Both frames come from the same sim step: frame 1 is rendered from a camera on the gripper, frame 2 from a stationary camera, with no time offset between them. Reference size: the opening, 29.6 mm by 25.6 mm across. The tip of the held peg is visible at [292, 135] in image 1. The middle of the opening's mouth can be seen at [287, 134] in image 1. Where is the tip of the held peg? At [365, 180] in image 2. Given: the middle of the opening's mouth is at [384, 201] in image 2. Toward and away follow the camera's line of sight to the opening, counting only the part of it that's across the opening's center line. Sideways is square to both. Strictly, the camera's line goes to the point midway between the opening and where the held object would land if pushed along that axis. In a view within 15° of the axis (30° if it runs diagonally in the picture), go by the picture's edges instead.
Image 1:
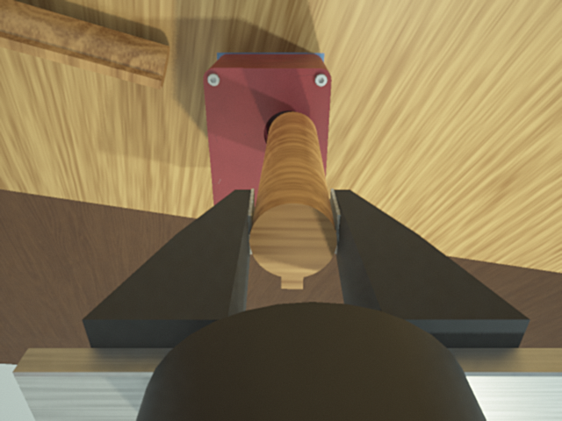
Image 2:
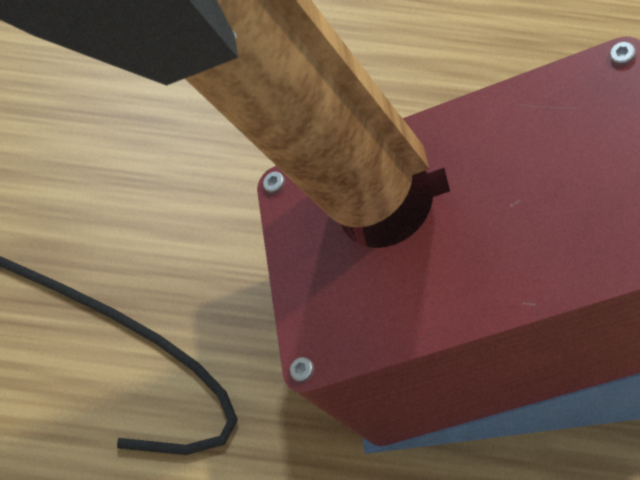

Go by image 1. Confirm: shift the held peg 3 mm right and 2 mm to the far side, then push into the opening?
No. That move goes the wrong way. Move the held peg 3 mm left and 2 mm to the far side. Then guide it straight in.
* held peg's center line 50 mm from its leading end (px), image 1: [292, 171]
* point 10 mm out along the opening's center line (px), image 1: [287, 140]
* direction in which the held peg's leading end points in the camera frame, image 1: [0.03, -0.44, 0.90]
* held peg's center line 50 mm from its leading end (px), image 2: [272, 80]
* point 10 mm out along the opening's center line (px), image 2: [370, 183]
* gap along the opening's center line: 8 mm
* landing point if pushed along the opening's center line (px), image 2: [376, 194]
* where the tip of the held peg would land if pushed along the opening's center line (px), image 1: [292, 131]
